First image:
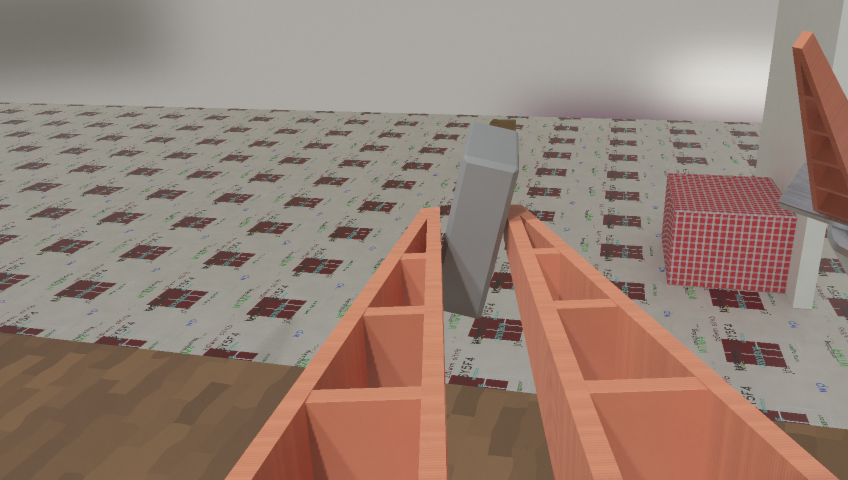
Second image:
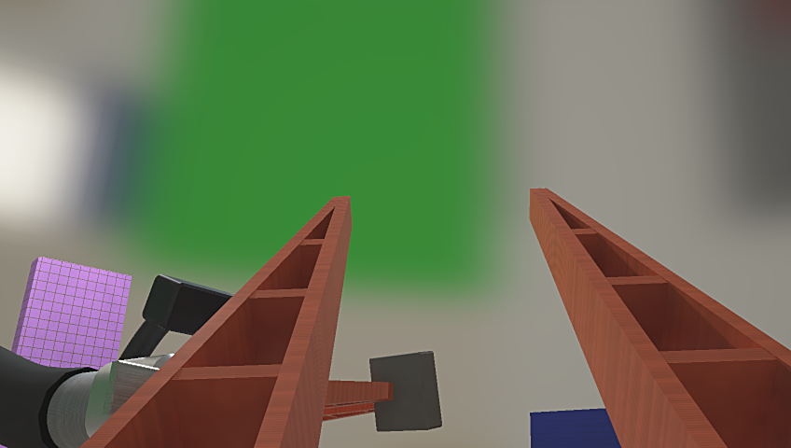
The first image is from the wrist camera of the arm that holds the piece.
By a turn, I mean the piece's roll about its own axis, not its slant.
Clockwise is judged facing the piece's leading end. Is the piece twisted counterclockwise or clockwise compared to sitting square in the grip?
counterclockwise
